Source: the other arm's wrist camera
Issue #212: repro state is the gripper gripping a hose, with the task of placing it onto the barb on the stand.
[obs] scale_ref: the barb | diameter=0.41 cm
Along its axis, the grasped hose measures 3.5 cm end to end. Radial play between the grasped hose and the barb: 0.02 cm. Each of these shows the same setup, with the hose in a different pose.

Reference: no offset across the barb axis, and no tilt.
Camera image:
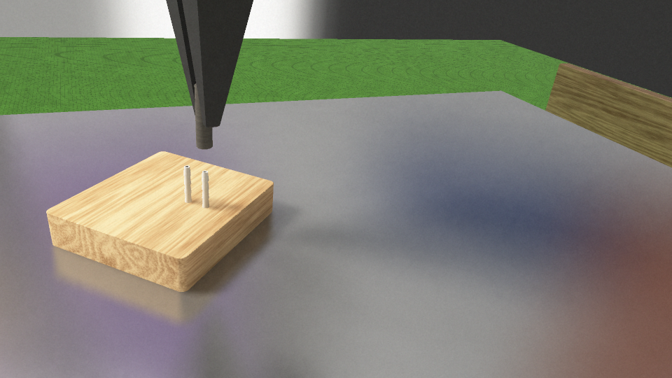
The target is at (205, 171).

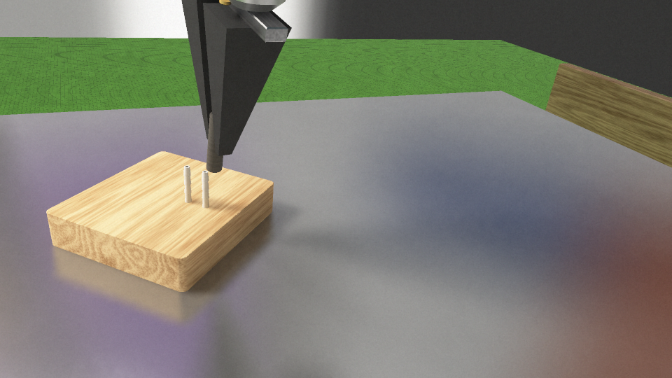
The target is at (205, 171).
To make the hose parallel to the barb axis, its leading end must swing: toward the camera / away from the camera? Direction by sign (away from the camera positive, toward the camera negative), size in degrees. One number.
-10.1
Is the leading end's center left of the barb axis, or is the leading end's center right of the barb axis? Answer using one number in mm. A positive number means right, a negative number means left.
5
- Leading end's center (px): (214, 168)
